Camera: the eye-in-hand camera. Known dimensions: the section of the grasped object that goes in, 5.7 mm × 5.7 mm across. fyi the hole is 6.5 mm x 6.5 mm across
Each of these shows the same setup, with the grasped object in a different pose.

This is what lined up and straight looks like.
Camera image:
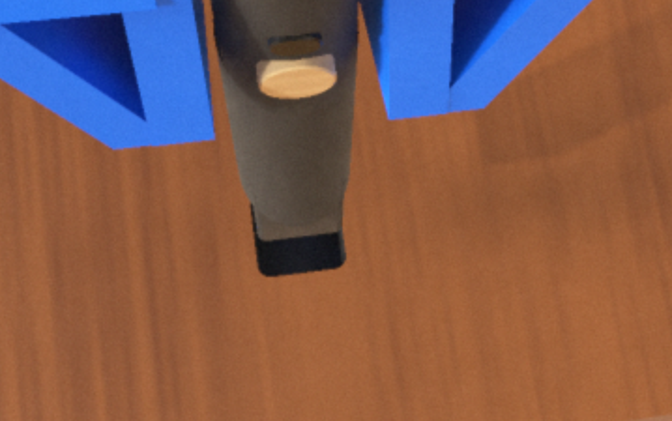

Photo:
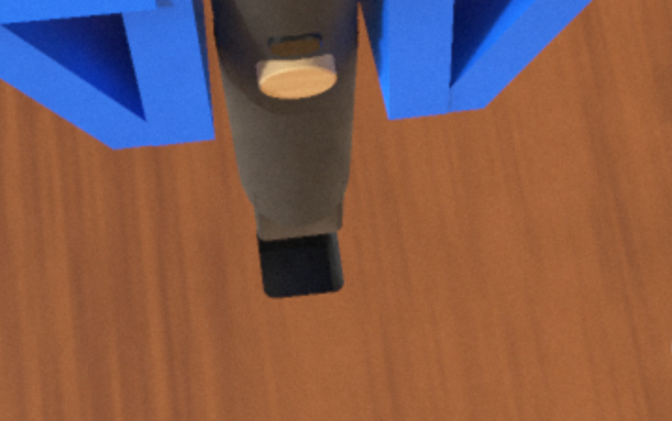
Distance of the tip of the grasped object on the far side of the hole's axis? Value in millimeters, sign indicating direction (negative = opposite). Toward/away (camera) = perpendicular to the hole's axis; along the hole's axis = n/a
-1.9
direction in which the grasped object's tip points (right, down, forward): [-0.13, 0.29, 0.95]

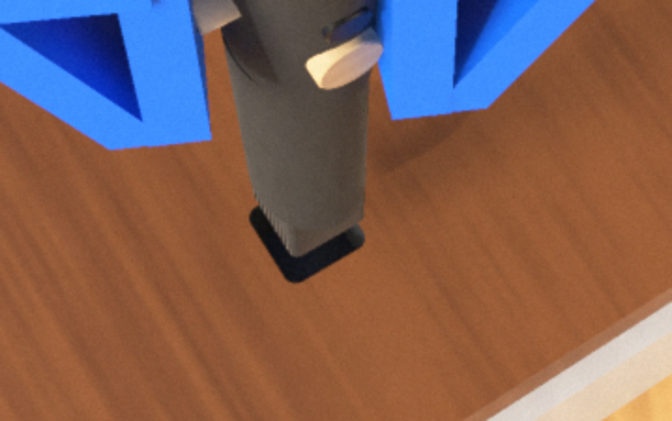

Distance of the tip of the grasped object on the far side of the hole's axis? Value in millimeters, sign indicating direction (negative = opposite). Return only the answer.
0.2
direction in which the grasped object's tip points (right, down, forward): [-0.12, 0.31, 0.94]

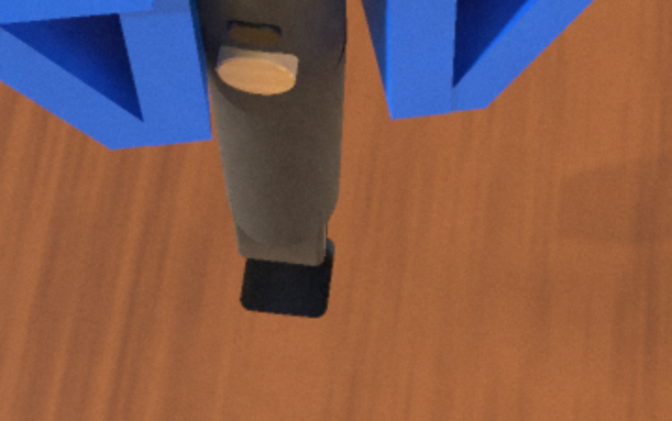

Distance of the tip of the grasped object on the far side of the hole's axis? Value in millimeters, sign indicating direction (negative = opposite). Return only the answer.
0.1
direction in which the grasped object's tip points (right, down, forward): [-0.13, 0.35, 0.93]

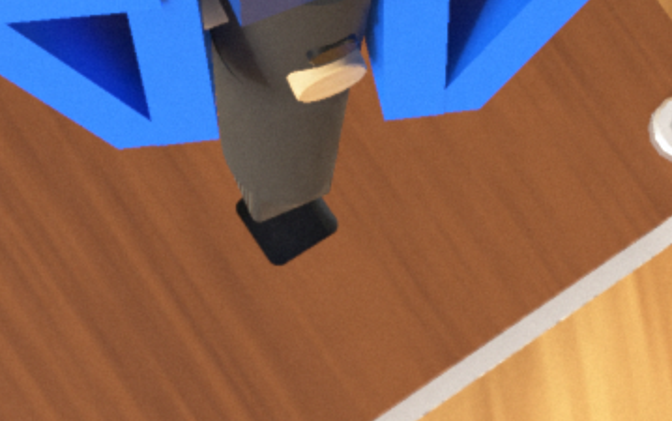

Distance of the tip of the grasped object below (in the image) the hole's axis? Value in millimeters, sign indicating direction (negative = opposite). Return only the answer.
1.1
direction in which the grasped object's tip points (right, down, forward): [-0.18, 0.23, 0.96]

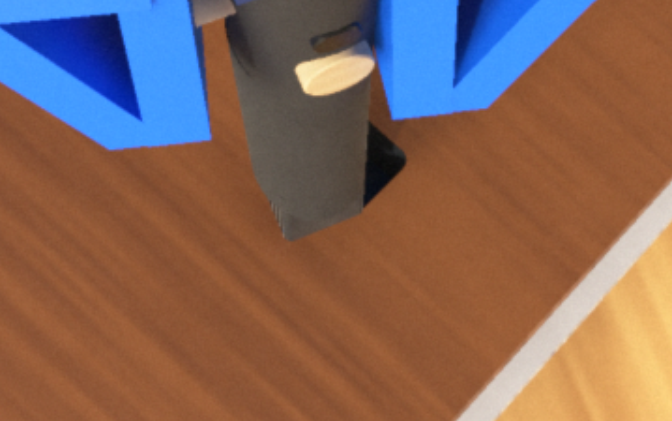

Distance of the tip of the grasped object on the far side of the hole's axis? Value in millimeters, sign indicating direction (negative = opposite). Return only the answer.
-2.5
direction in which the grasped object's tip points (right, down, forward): [-0.12, 0.28, 0.95]

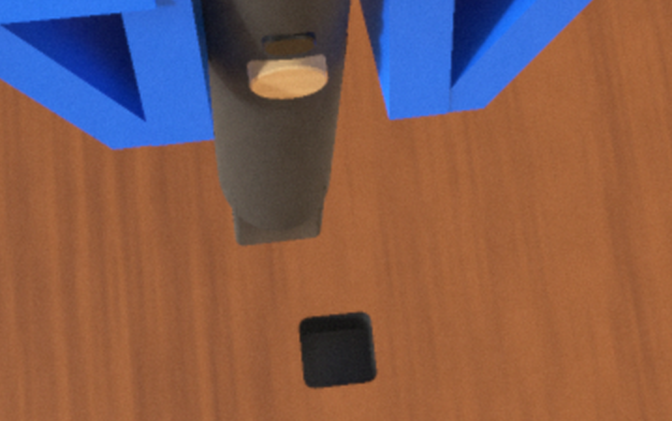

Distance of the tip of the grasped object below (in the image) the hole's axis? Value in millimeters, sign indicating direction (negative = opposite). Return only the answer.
-4.0
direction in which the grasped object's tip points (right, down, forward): [-0.16, 0.30, 0.94]

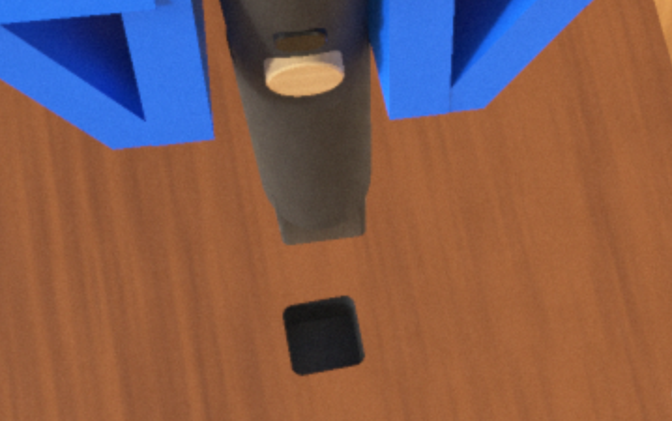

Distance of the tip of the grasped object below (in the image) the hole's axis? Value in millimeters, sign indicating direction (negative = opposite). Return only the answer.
-2.3
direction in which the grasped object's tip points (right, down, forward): [-0.09, 0.30, 0.95]
